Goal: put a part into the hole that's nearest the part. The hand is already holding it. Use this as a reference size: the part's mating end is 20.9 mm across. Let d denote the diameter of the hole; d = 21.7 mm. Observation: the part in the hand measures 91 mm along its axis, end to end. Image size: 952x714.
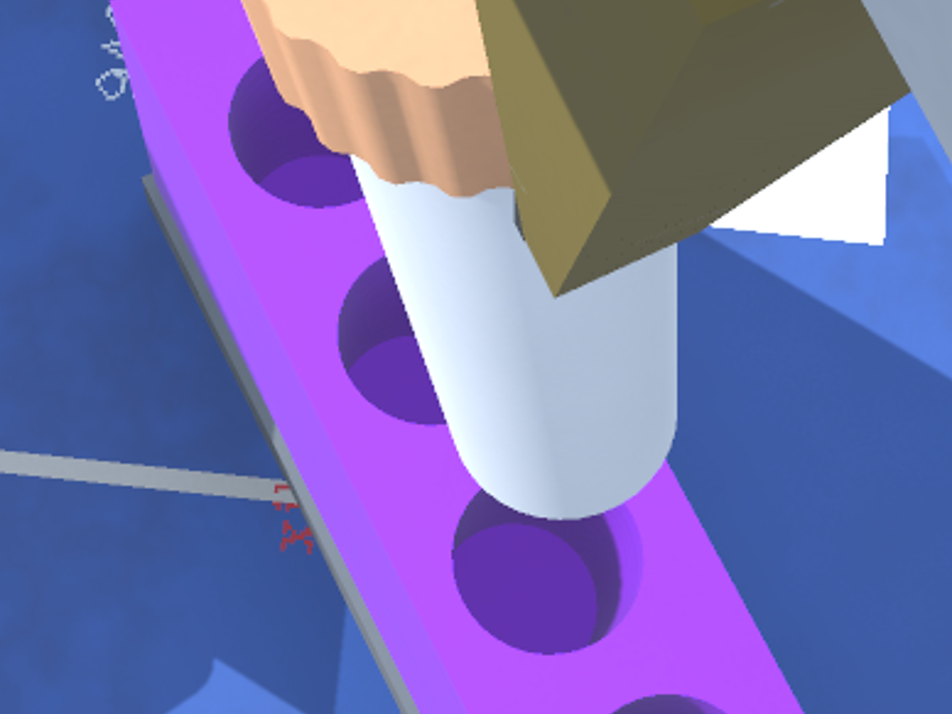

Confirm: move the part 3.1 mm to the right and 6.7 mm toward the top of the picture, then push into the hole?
Not yet. That move goes the wrong way. Tilt the part's top 10° to the right and 5° toward the bottom of the picture, pivoting on its bottom. Move the part 3.1 mm to the right and 6.7 mm toward the bottom of the picture. Then guide it straight in.
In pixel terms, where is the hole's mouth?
(548, 557)
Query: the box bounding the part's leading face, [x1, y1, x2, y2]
[463, 318, 665, 510]
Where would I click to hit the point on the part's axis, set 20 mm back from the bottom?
(550, 338)
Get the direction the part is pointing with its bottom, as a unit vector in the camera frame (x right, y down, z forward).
[0.11, 0.34, 0.93]
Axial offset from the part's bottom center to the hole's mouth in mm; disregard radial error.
Hard to tell from nearly end-on: about 25 to 49 mm. A look from the side would settle it.
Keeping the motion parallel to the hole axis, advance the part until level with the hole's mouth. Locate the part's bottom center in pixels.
(520, 498)
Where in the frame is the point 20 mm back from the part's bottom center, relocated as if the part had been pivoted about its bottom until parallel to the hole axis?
(591, 357)
